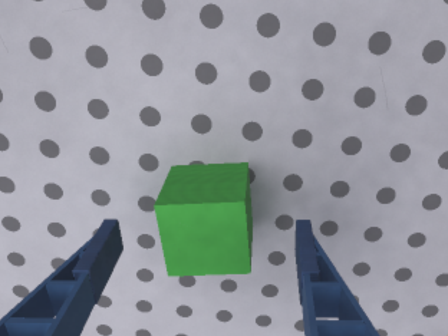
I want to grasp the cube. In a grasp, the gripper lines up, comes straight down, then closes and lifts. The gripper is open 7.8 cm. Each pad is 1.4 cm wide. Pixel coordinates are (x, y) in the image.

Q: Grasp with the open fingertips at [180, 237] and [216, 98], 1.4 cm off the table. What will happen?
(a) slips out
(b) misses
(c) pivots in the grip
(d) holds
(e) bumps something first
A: e
